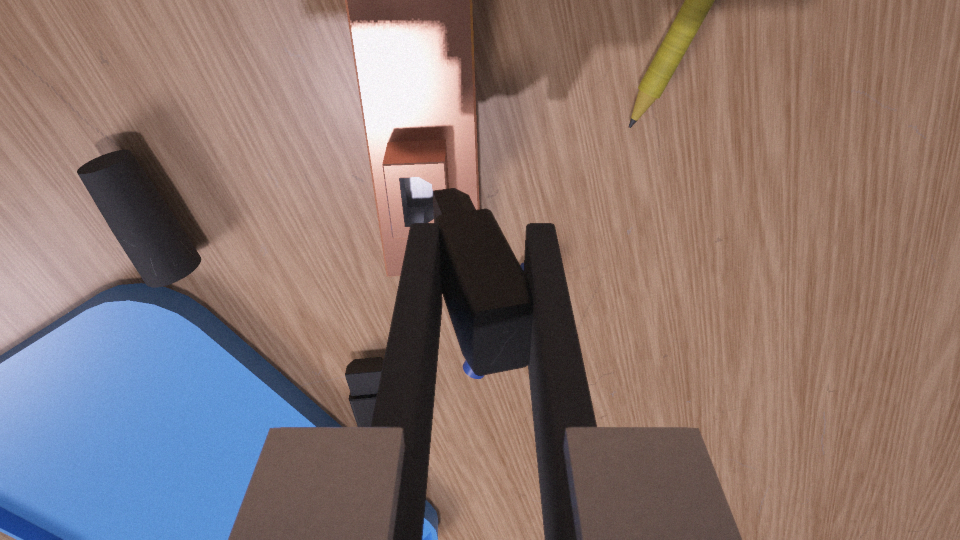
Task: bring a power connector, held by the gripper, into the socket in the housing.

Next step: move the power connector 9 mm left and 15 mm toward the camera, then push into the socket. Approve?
Not yet. That move goes the wrong way. Swing the power connector's back end 13° left, pivoting on its tip. Shift the power connector 9 mm left and 15 mm away from the camera. Then guide it straight in.
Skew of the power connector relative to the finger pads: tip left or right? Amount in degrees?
15° left
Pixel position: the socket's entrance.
[417, 202]
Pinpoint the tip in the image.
[451, 216]
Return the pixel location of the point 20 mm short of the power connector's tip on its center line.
[472, 266]
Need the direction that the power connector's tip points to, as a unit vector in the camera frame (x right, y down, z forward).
[-0.26, -0.59, 0.77]
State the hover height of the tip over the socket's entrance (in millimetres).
32
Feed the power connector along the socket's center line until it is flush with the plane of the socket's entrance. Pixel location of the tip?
[452, 158]
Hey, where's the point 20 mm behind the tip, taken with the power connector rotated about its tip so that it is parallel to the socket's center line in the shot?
[450, 265]
